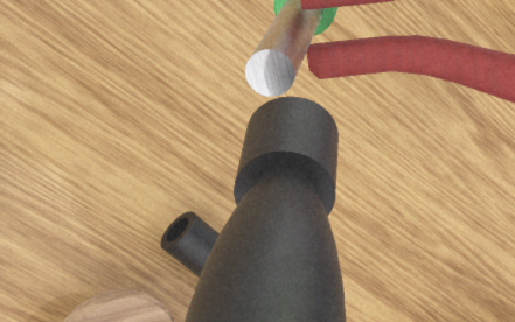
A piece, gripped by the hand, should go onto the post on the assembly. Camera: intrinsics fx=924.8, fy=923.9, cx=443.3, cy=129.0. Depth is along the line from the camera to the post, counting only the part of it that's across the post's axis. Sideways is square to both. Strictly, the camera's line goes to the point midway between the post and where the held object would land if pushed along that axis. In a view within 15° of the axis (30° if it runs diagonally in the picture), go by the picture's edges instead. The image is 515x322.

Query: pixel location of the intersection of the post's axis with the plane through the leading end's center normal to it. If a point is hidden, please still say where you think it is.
(254, 103)

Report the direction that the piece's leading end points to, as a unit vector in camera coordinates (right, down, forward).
[-0.07, -0.51, 0.86]

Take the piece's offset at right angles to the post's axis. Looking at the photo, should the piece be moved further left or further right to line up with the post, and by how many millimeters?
Further left, 8.0 mm

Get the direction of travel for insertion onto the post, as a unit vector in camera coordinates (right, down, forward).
[-0.02, -0.35, 0.93]

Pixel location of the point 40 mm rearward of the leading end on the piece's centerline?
(271, 291)

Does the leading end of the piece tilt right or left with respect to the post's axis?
Left

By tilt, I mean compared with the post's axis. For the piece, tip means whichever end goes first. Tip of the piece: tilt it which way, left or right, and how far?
7° to the right

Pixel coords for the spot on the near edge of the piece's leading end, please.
(310, 99)

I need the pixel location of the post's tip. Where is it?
(270, 73)

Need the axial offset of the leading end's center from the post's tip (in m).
0.0170 m

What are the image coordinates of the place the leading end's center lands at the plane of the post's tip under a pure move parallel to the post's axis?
(304, 102)

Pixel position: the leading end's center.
(292, 135)

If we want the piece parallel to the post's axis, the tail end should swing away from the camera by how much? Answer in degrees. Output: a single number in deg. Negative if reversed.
-8

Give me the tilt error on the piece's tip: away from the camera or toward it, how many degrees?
Toward the camera, 8°

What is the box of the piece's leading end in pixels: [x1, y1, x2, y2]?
[246, 95, 338, 173]

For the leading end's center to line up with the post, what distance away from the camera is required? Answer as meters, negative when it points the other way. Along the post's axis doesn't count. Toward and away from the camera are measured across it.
-0.0026

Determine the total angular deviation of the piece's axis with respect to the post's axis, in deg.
10°
